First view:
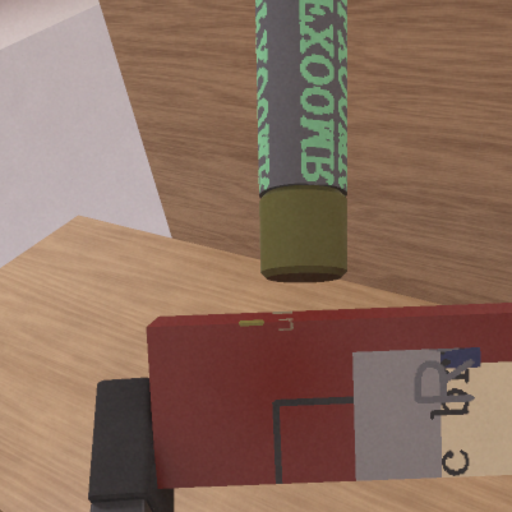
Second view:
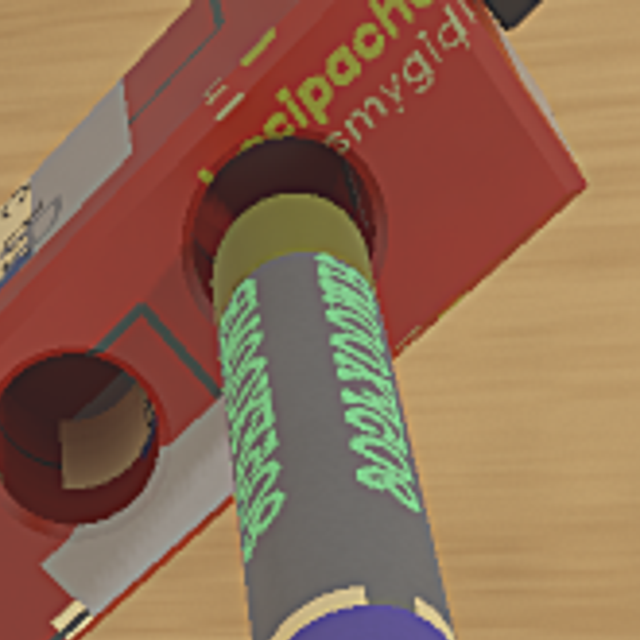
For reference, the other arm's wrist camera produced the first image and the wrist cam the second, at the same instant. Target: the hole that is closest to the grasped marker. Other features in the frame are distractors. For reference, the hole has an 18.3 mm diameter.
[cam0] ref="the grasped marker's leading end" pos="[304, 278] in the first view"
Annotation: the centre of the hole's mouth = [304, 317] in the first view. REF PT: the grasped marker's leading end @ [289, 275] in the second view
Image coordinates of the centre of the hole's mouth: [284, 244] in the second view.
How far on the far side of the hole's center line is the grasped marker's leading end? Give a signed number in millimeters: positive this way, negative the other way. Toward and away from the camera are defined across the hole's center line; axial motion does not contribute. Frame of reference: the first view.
0
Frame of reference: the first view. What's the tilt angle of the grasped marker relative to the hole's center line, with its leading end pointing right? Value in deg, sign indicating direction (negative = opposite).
-1
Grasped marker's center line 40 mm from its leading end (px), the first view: [301, 30]
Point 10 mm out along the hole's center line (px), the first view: [302, 259]
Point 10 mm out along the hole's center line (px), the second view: [295, 288]
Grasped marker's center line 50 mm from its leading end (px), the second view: [335, 544]
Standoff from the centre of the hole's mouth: 7 mm
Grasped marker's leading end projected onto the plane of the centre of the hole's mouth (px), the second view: [282, 245]
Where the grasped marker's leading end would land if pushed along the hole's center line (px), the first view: [305, 317]
